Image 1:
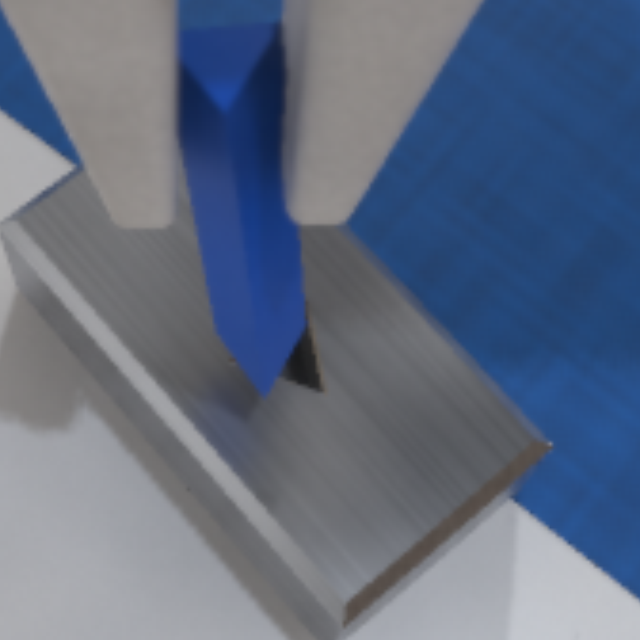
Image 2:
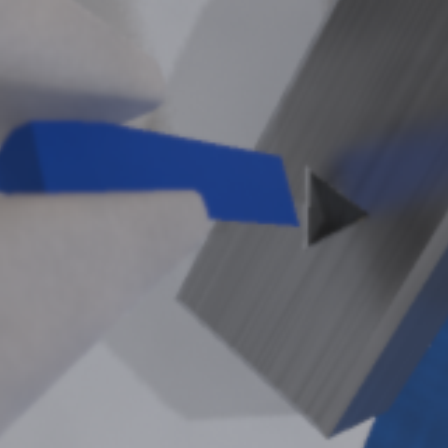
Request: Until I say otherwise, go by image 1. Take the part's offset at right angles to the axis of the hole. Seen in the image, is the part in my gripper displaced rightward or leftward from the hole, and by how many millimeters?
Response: Leftward, 2.4 mm
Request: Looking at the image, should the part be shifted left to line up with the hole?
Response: No
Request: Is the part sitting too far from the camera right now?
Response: No
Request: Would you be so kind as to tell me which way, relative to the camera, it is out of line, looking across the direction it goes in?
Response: Toward the camera
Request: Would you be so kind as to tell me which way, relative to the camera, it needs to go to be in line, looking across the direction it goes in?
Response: Away from the camera
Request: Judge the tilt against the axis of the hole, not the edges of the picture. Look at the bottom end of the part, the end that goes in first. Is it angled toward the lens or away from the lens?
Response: toward
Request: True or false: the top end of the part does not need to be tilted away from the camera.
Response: True
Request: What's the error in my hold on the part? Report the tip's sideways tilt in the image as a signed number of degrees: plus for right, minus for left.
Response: 6°
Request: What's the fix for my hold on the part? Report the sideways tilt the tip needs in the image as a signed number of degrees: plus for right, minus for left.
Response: -6°
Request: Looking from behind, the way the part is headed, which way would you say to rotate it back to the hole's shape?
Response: Counterclockwise.
